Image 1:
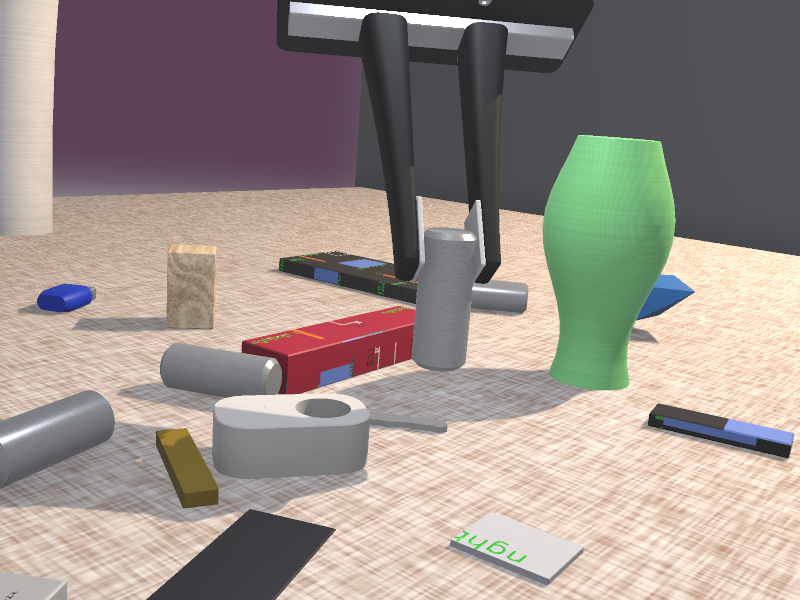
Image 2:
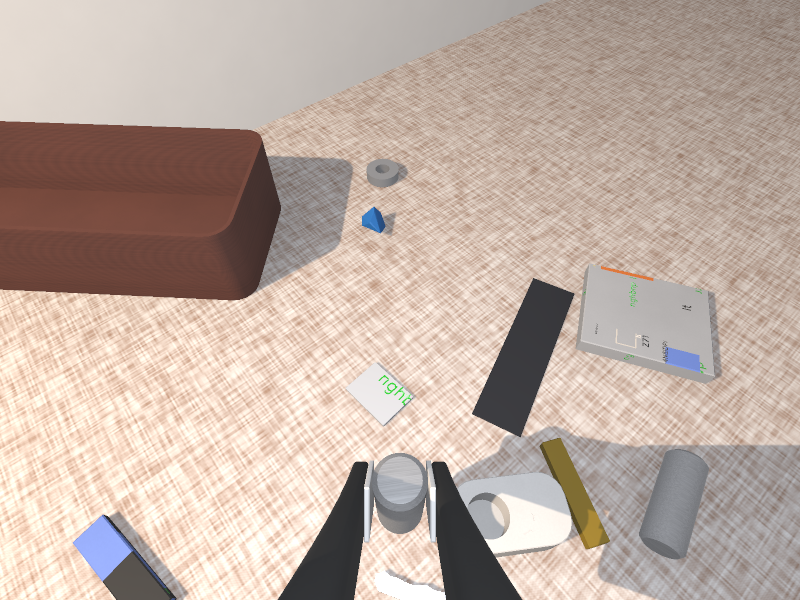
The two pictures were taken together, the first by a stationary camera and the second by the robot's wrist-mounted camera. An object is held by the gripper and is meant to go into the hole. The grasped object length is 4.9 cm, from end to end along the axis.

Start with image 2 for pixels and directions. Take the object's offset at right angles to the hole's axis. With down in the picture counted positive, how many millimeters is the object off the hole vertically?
0.7 mm

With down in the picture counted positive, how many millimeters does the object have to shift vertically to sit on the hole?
-0.7 mm

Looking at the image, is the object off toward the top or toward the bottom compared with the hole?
It's off toward the bottom of the image.

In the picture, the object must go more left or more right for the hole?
More right

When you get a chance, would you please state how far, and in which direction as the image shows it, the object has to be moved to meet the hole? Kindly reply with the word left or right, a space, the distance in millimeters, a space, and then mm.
right 40.9 mm

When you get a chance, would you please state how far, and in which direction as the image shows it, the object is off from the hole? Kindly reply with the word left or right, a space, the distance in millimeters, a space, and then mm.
left 40.9 mm
